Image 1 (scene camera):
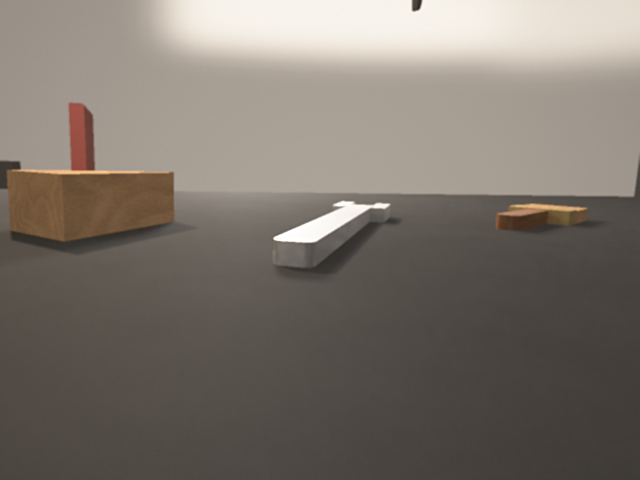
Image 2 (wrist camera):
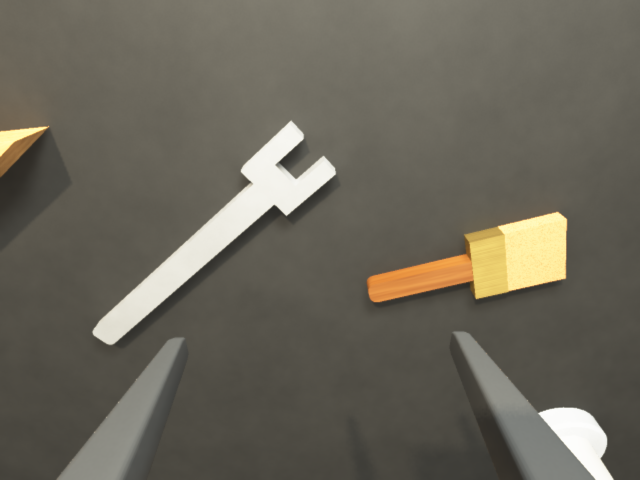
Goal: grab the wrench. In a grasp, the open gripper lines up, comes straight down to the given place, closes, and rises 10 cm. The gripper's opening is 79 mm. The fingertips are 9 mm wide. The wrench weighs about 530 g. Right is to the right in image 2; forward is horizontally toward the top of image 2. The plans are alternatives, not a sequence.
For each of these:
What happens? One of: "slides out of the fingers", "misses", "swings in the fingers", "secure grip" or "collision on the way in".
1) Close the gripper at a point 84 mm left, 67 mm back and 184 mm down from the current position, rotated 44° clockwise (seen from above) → secure grip
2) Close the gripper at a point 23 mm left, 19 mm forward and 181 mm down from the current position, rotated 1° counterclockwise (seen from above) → slides out of the fingers
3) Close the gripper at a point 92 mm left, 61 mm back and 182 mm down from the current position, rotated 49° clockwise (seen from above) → secure grip
